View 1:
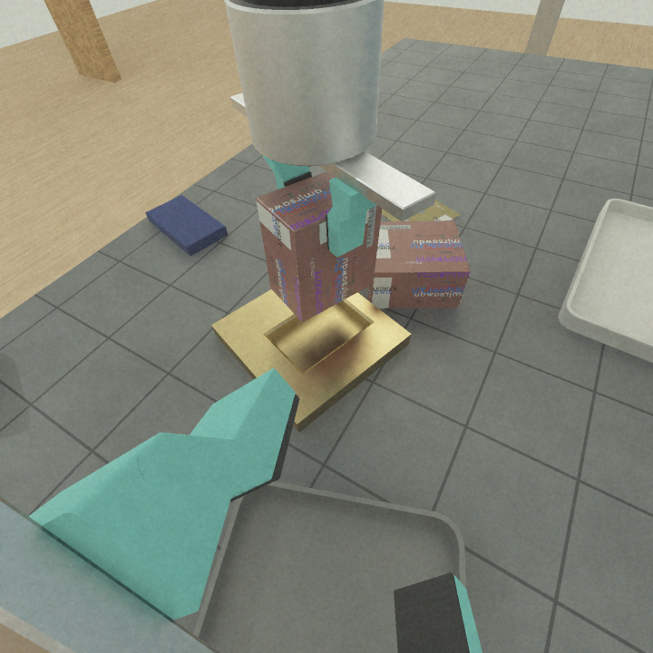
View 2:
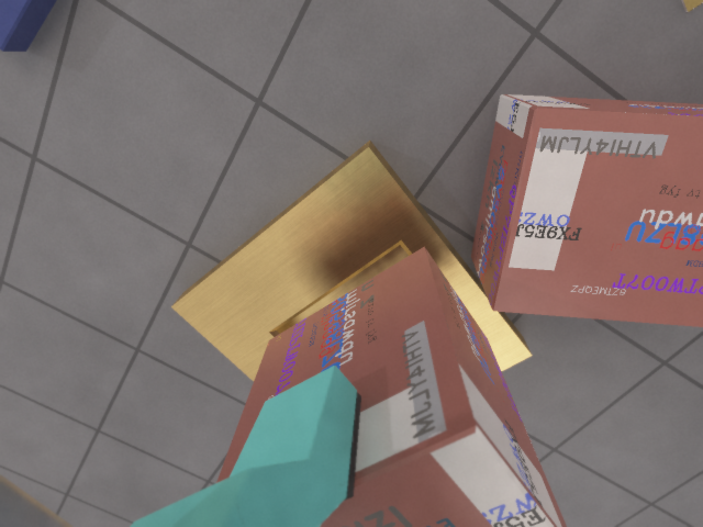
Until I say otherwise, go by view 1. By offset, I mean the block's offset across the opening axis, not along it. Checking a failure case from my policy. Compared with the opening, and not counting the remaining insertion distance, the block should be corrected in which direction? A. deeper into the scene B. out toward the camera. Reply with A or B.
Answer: B

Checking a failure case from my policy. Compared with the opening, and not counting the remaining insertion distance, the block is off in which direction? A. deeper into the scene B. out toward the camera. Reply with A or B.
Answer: A

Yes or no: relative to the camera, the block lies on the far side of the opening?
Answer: Yes

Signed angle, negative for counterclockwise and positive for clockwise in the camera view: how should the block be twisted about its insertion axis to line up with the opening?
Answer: -4°

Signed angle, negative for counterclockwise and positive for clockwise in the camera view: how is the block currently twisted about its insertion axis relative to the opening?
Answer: 4°

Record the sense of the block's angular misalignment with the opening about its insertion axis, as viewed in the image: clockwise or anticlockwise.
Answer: clockwise

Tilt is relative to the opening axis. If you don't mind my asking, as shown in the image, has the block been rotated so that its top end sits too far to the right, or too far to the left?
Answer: Its top end sits 2° too far to the right.

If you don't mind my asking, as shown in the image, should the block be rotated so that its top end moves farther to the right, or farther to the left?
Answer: Its top end should move 2° farther to the left.

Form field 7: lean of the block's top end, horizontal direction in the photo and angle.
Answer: Right, 2°

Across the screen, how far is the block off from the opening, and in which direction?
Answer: 4.3 mm to the right
